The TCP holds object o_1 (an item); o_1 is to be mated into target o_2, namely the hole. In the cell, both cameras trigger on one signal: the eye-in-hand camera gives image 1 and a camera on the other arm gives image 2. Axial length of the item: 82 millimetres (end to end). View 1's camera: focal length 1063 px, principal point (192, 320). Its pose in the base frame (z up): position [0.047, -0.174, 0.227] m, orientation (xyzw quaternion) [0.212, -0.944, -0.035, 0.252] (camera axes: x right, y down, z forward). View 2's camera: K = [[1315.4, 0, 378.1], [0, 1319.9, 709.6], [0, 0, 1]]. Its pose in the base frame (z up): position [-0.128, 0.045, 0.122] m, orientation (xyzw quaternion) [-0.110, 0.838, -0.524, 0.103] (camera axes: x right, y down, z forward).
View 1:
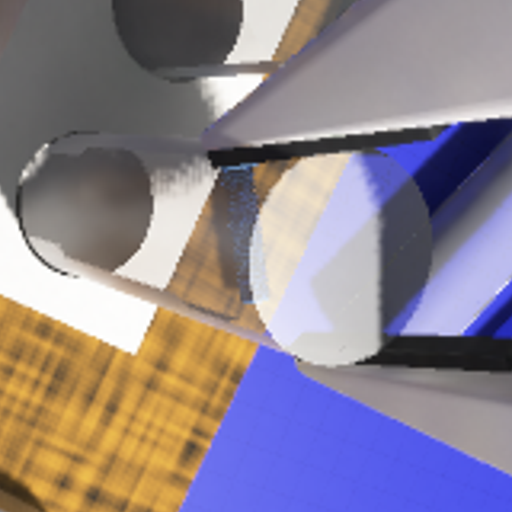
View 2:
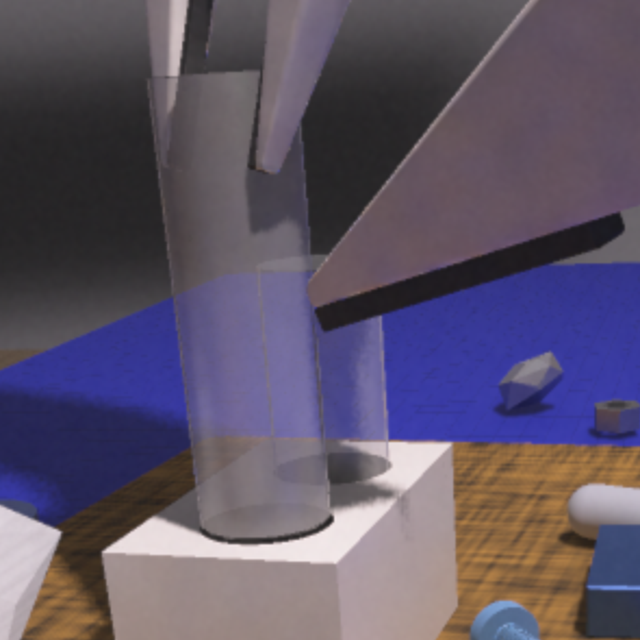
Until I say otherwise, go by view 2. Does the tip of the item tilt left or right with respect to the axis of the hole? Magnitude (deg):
0°

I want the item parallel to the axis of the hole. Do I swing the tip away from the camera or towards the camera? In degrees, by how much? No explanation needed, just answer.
0°
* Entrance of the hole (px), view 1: (86, 205)
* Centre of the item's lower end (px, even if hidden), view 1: (86, 204)
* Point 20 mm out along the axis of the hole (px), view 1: (130, 214)
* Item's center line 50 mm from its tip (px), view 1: (215, 230)
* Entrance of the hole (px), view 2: (266, 523)
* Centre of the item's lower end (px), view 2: (266, 522)
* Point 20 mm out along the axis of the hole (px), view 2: (257, 425)
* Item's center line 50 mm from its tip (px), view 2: (240, 264)
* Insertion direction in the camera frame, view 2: [0.06, 0.90, 0.43]
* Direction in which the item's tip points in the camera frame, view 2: [0.06, 0.90, 0.43]
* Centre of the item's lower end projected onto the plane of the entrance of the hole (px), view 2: (266, 522)
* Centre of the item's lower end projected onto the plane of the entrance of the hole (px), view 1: (86, 204)
